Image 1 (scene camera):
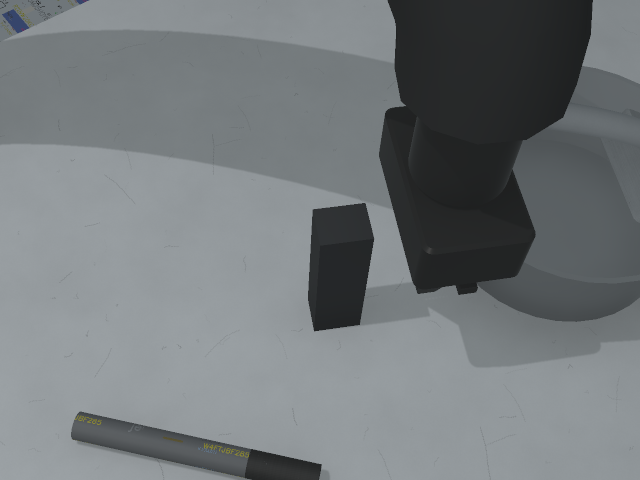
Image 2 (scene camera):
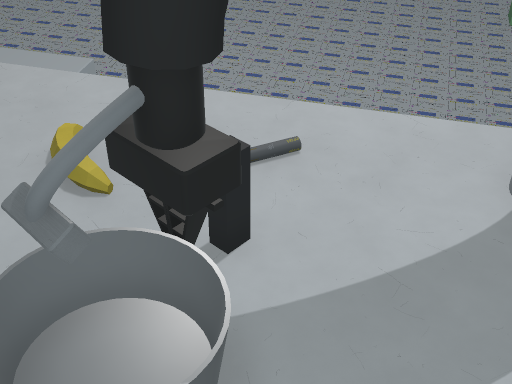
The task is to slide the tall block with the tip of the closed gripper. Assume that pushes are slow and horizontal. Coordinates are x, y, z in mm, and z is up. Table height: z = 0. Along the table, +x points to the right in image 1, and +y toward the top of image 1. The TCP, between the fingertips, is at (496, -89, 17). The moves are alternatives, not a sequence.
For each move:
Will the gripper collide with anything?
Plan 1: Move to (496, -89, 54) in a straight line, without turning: No.
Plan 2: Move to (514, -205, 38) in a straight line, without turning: No.
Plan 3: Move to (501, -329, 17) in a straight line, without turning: Yes.
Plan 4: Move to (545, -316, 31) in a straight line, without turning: No.
